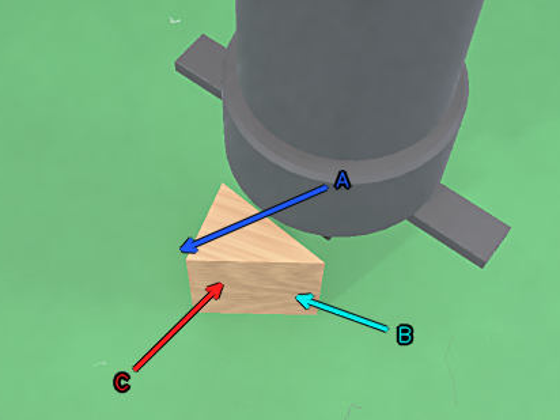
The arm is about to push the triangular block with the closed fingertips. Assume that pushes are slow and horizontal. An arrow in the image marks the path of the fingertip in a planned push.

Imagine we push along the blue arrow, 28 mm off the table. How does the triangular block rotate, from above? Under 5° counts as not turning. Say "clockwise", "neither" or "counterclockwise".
counterclockwise
